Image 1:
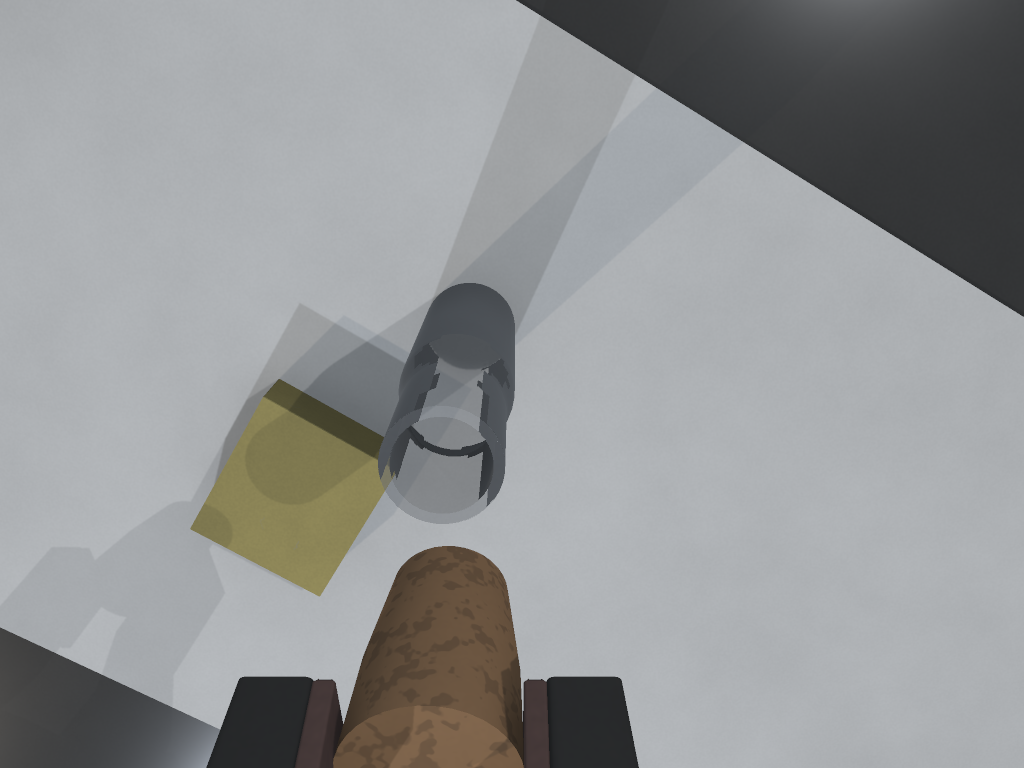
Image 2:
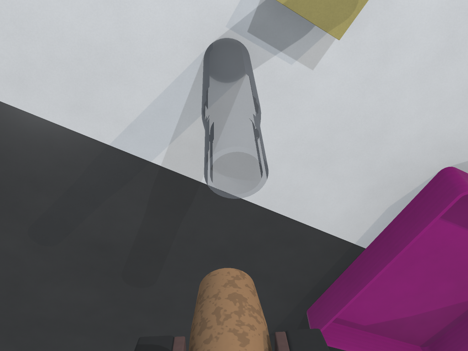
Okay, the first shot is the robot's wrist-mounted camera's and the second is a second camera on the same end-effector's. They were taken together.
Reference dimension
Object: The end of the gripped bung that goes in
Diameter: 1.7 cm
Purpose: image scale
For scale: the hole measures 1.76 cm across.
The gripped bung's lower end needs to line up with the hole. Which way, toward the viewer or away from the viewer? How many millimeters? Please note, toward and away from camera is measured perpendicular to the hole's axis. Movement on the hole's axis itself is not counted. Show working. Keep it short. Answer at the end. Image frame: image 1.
Image 1: tip at (450, 593), hole at (441, 466)
Image 2: tip at (226, 289), hole at (236, 173)
Let g be the gap along the axis, d the offset away from image 1's camera, and s the offset to the right in image 1
s ≈ 4.2 mm
In image 1 it looks 14.7 mm out along the axis: 0.39 g + 0.92 d - 0.03 s = 14.7
In image 2 it looks 28.3 mm out along the axis: 0.59 g - 0.78 d - 0.18 s = 28.3
Solving: g = 45.2 mm, d = -3.1 mm
=> 3.1 mm away

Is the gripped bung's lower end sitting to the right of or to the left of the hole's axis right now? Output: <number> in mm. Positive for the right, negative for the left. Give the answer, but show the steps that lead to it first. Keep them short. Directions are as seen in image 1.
Tip at (450, 593), hole at (441, 466)
Gap along the axis ≈ 45.3 mm
Pushed straight in, it lands at (468, 454)
Its miss has a component of 25.0 px to the right
Scale that way ≈ 5.95 px/mm
Offset = 25.0 / 5.95 = 4.2 mm
=> +4.2

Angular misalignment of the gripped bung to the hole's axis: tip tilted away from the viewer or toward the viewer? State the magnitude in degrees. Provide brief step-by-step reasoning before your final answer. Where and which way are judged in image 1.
Tip at (450, 593)
20 mm back along its center line: (435, 721)
If it were straight, that would be at (436, 697)
The difference has a component of 25.0 px away from the viewer
At about 8.57 px/mm, that's 25.0 / 8.57 = 2.9 mm
Its back end leans asin(2.9 / 20) = 8° that way, so its tip points toward the viewer
=> 8° toward

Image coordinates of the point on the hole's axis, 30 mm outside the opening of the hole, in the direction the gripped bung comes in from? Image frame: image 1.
(424, 549)

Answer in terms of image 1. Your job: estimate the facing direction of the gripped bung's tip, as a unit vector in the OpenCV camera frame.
[0.01, -0.43, 0.90]

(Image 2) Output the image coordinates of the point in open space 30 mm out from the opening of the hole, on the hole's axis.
(241, 238)

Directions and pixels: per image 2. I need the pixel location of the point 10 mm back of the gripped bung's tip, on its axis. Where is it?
(228, 321)

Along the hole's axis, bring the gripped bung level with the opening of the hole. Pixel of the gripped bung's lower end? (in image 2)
(222, 179)

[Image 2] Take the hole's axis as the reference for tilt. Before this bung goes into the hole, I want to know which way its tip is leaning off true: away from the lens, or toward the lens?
Away from the lens
